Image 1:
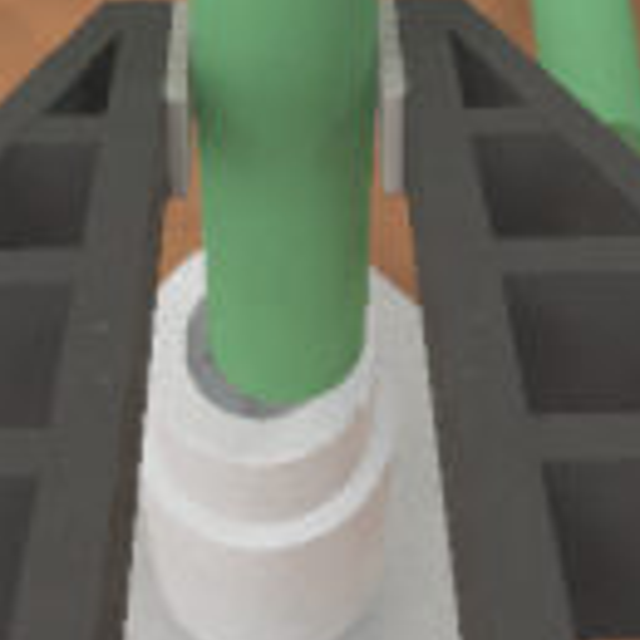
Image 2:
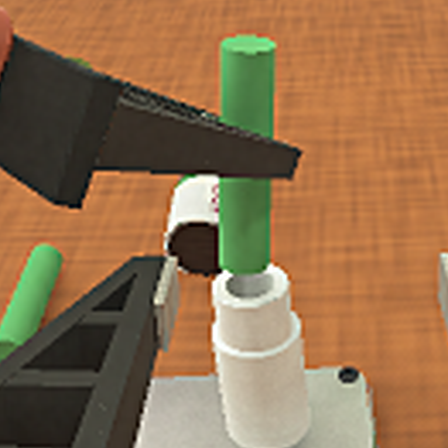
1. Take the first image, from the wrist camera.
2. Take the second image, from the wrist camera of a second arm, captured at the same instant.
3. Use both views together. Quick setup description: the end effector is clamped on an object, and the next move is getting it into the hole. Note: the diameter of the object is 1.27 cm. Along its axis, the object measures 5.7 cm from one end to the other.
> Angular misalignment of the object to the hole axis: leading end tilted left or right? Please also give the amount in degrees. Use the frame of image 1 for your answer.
0°

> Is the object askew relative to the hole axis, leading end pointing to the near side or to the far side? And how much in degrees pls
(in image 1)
9° to the near side

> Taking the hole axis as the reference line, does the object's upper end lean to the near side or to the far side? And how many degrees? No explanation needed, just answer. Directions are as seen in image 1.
9° to the far side

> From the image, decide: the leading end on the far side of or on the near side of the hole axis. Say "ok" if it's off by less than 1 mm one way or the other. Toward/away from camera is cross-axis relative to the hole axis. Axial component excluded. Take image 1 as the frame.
near side
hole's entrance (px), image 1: [260, 342]
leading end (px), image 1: [287, 329]
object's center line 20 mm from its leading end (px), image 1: [286, 180]
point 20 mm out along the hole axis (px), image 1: [256, 238]
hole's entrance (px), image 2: [250, 283]
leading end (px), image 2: [244, 262]
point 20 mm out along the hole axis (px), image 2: [241, 219]
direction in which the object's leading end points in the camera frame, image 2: [-0.05, 0.94, 0.33]
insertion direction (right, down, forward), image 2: [0.05, 0.90, 0.43]
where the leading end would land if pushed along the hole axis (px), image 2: [248, 291]
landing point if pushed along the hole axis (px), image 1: [288, 373]

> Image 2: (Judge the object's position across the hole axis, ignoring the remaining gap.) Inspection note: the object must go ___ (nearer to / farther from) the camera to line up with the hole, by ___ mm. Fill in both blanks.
Farther from, 3.5 mm

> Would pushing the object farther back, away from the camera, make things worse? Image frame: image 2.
No
